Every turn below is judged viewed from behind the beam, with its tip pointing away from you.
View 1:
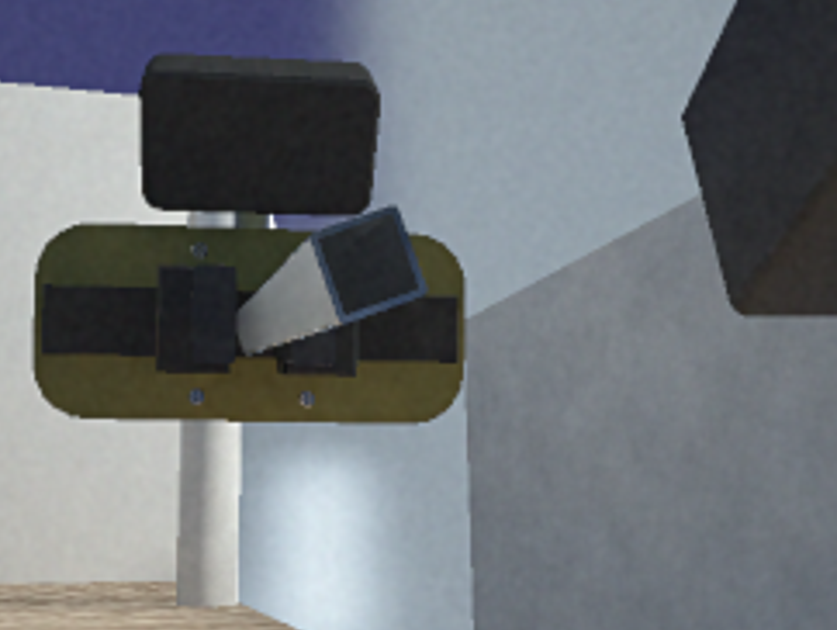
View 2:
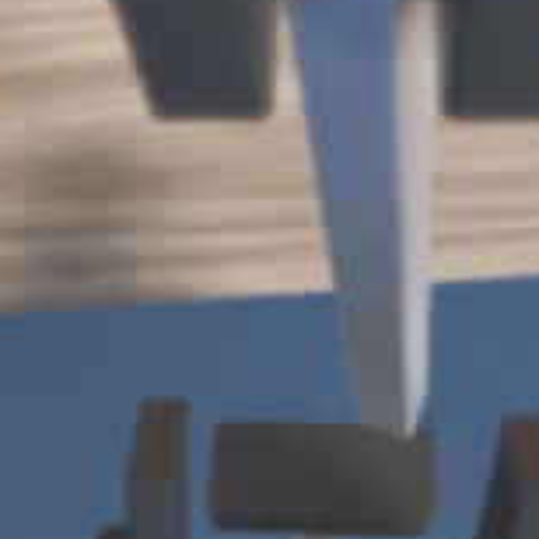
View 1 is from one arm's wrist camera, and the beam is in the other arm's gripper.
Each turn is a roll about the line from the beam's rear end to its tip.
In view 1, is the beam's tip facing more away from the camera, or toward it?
toward
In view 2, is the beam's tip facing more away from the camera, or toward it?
away
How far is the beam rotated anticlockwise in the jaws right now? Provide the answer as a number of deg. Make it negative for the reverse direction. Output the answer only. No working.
-21
